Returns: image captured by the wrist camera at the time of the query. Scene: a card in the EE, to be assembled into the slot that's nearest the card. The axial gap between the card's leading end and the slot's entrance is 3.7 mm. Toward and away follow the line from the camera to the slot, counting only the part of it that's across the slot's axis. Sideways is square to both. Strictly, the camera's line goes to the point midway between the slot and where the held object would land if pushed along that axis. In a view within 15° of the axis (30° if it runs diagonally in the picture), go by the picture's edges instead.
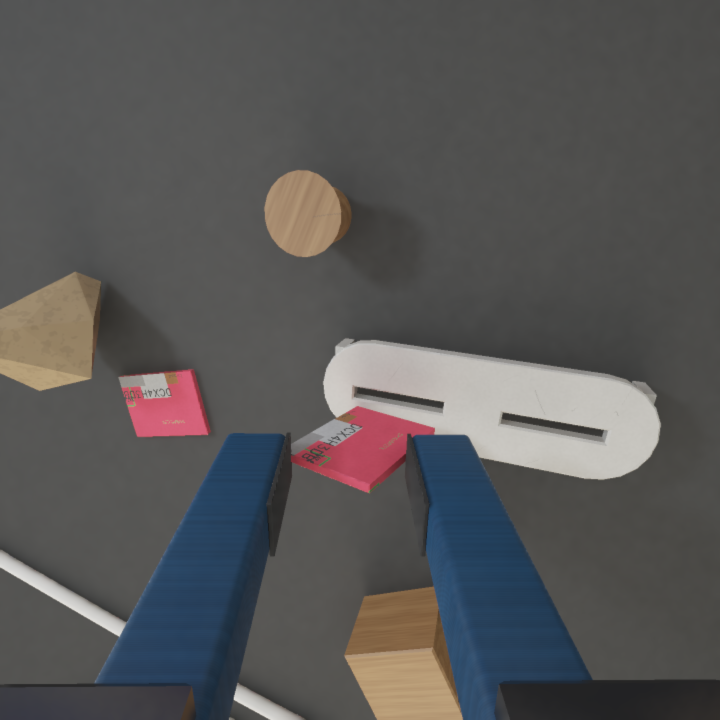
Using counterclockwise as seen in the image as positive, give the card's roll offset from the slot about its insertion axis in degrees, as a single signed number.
3.0
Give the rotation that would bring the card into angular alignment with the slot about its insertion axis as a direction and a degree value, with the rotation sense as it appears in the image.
clockwise 3.0 deg
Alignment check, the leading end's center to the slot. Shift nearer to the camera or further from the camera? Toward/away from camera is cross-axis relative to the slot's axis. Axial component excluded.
Nearer
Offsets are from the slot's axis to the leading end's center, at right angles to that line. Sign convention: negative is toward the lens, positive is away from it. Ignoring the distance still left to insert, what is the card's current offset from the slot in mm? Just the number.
3.8
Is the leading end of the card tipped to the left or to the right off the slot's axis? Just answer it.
Right
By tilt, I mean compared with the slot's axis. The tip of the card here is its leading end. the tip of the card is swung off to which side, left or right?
right
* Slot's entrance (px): (397, 400)
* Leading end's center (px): (394, 419)
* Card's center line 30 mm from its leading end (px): (327, 466)
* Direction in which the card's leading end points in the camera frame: [0.55, -0.24, 0.80]
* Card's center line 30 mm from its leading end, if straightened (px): (365, 478)
